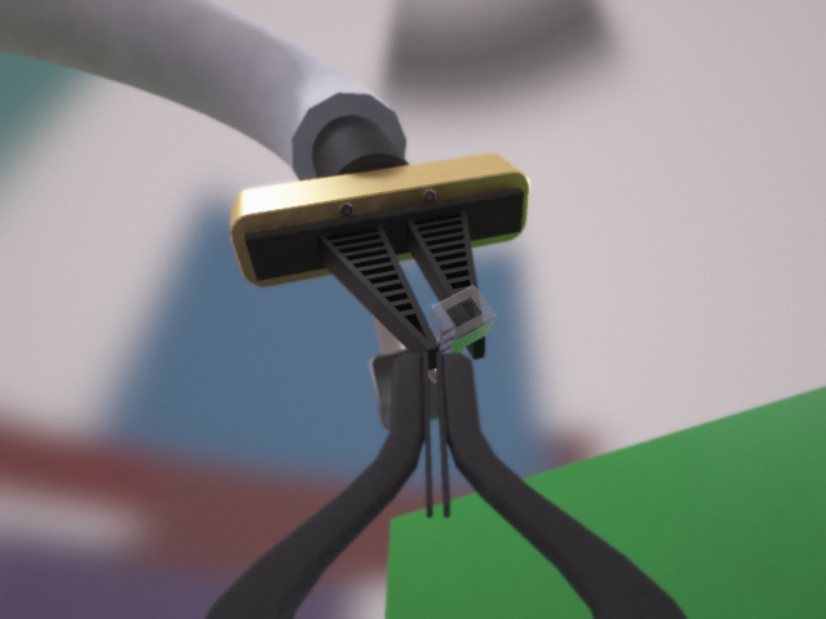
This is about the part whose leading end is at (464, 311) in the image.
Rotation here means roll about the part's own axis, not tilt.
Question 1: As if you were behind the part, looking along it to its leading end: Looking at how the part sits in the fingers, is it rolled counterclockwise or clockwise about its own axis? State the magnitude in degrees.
clockwise, 16 degrees

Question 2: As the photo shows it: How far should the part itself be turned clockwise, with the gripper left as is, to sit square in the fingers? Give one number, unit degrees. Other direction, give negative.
+16

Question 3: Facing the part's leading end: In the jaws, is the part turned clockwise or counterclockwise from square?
counterclockwise
